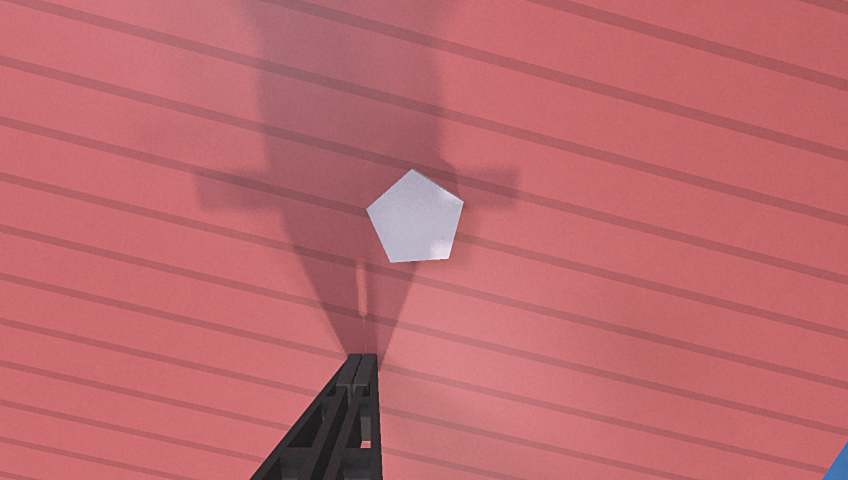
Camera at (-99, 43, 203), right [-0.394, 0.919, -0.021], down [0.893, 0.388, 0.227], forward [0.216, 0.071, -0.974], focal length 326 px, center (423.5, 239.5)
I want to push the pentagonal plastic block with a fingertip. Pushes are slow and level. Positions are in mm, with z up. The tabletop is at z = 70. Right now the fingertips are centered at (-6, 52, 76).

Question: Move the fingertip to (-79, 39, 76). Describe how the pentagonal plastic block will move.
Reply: It slides, and turns clockwise by about 30° (seen from above).

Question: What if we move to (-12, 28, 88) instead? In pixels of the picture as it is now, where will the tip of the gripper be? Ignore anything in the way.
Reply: (308, 355)

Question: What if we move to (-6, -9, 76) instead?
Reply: (233, 319)

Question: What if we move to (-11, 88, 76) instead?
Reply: (443, 390)
